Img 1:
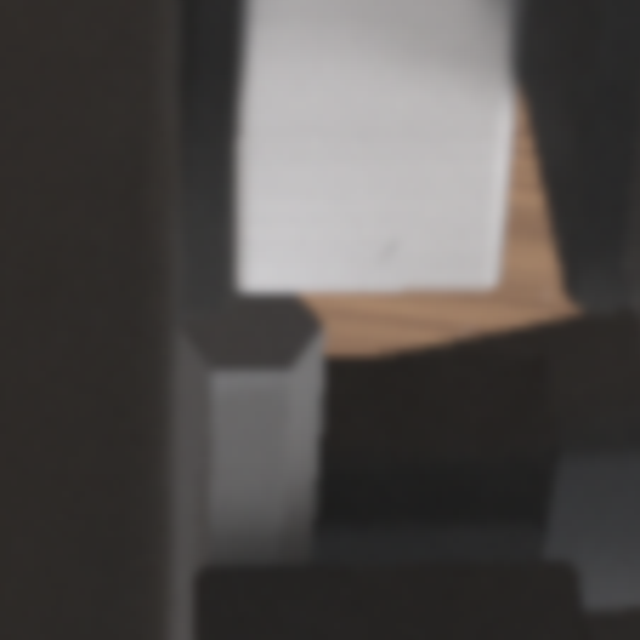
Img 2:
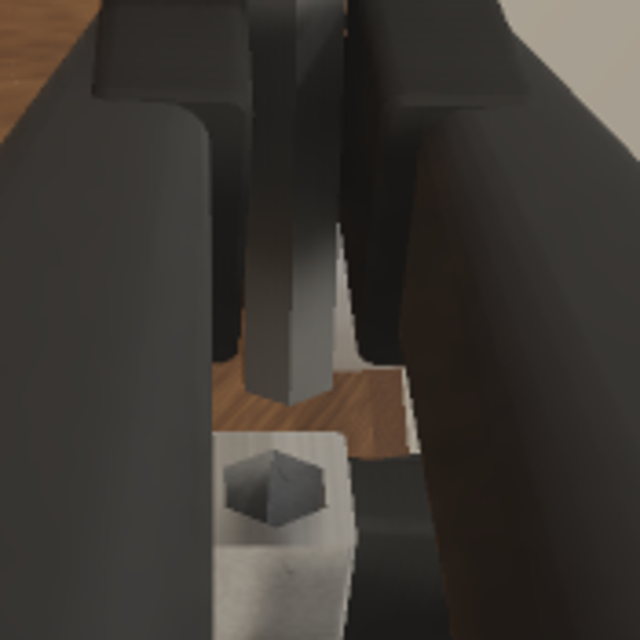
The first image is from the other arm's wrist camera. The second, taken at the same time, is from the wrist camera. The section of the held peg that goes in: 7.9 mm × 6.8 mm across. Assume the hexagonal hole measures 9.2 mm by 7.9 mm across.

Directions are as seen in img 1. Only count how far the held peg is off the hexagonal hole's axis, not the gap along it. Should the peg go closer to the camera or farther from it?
Farther

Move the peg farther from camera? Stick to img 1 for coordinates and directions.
Yes

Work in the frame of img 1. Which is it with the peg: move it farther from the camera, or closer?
Move it farther from the camera, 1.1 mm.

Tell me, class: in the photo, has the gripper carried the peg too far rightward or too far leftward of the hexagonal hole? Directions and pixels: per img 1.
It has carried it too far leftward.

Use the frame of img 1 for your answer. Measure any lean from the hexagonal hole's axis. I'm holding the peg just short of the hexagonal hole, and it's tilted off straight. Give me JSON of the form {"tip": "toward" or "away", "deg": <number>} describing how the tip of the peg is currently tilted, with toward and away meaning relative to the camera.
{"tip": "toward", "deg": 3}

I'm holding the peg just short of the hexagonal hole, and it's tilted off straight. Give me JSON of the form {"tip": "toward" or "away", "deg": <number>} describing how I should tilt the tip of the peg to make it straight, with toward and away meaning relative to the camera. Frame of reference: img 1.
{"tip": "away", "deg": 3}

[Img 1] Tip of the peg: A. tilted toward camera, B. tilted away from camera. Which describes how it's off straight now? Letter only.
A
